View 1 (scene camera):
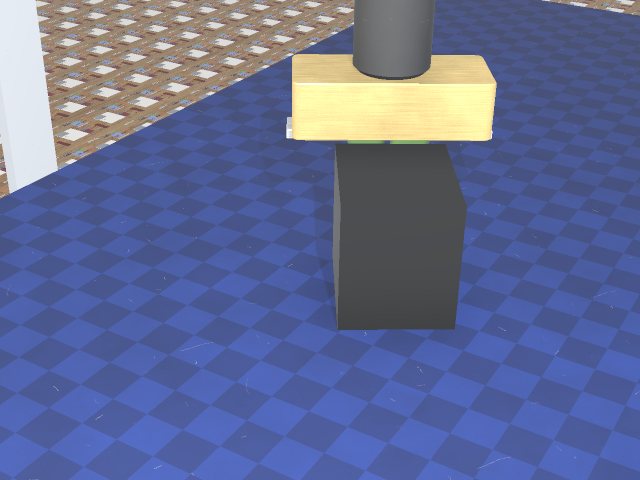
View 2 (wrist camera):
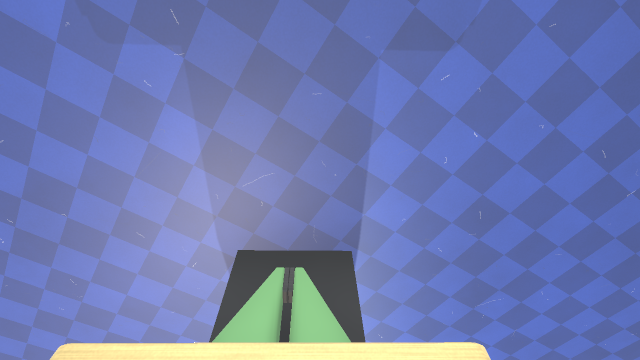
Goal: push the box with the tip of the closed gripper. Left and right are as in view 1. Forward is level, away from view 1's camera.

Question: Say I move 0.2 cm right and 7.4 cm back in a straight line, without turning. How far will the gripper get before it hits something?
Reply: About 0.9 cm
